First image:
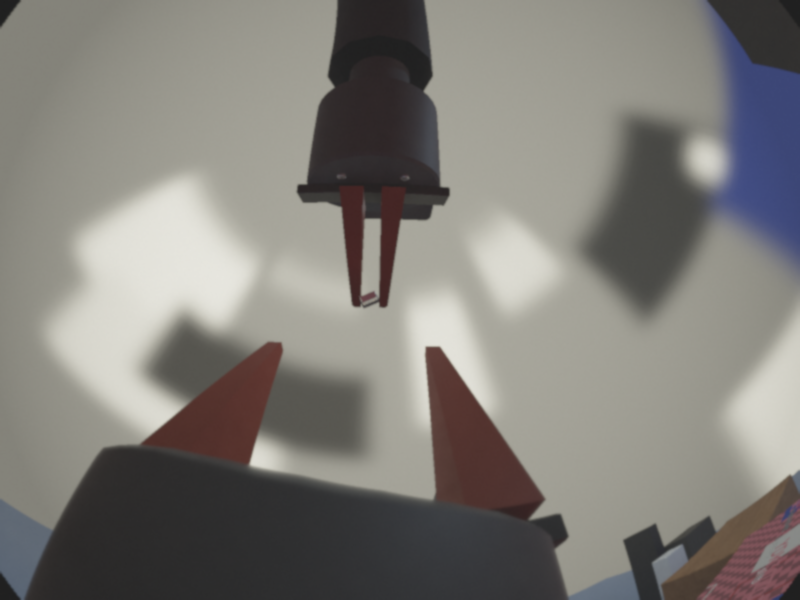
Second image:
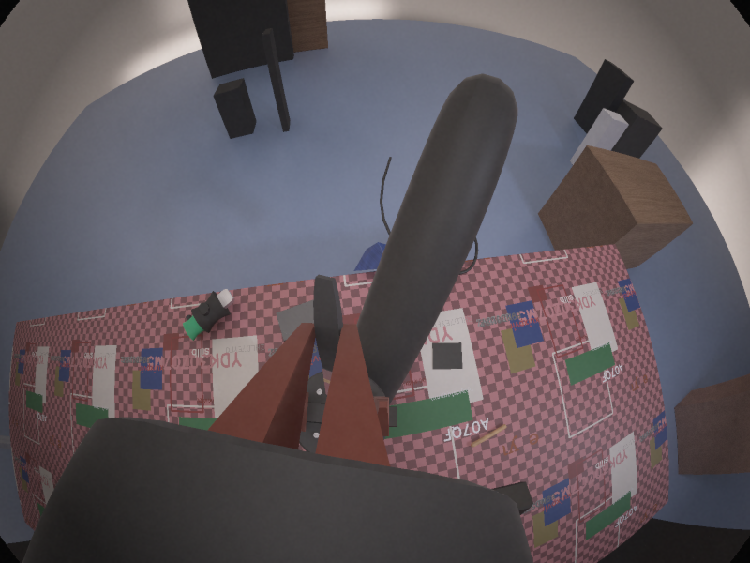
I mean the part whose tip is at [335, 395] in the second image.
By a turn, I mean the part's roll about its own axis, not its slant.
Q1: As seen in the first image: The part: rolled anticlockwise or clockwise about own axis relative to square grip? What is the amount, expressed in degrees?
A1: anticlockwise, 24.0 degrees
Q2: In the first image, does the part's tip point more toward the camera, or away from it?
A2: toward
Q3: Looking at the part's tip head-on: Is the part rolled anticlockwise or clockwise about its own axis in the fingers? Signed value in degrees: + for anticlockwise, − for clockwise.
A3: 24.0
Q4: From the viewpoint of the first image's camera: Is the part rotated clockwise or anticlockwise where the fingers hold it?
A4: anticlockwise
